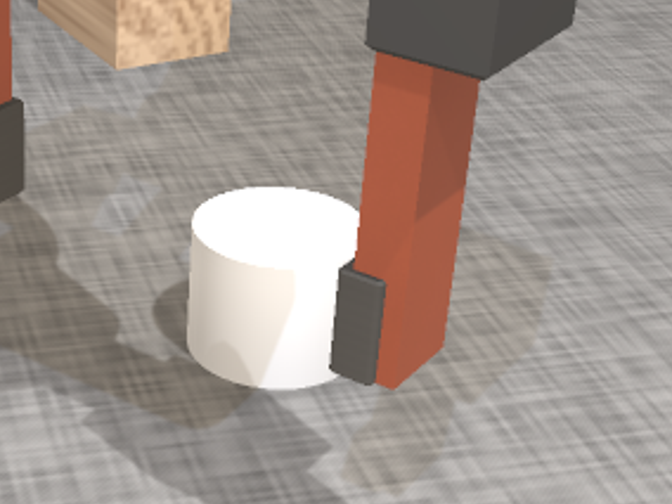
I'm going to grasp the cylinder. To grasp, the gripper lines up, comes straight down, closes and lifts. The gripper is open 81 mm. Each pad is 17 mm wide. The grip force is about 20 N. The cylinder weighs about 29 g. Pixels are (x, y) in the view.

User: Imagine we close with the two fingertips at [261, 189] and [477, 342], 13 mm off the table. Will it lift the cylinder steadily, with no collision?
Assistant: No.
